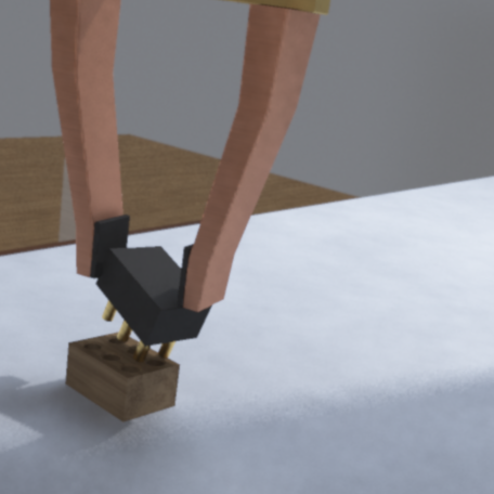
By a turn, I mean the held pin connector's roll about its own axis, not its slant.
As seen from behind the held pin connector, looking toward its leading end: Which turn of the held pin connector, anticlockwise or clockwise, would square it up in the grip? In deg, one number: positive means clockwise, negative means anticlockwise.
-21
